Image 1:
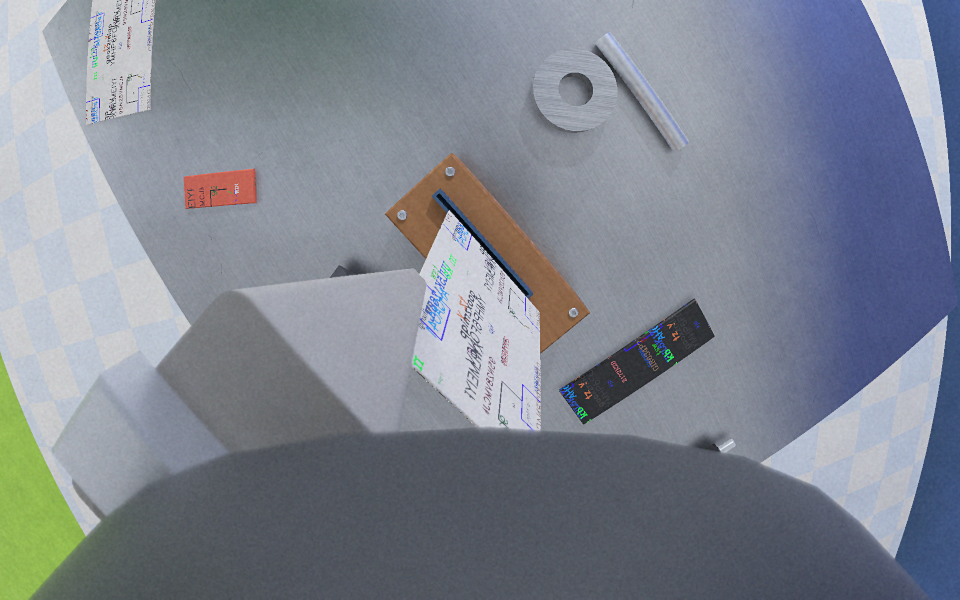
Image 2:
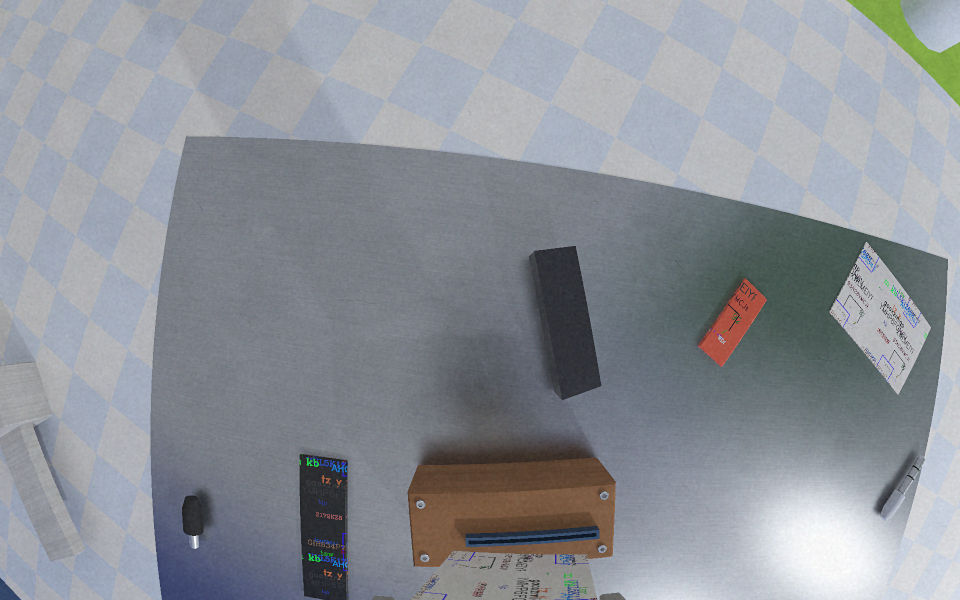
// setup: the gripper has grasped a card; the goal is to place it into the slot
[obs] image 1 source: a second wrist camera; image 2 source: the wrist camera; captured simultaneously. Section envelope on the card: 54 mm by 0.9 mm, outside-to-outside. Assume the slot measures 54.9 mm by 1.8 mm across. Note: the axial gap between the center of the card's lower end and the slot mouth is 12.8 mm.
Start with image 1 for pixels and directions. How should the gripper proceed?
Swing the card's rear end 5° right and 15° up in the image, pivoting on its leading end. Move the card 4.7 mm left and 5.1 mm up in the image. Then push it straight in.
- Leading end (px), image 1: (495, 263)
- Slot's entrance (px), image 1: (483, 245)
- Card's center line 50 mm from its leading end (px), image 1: (484, 336)
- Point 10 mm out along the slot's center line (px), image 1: (483, 249)
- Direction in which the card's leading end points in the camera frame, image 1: [0.09, -0.49, 0.87]
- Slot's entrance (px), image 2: (533, 539)
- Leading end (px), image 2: (519, 554)
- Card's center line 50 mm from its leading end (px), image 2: (507, 594)
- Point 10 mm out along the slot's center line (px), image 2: (535, 550)
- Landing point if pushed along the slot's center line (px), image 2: (517, 541)
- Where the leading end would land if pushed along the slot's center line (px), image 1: (495, 258)
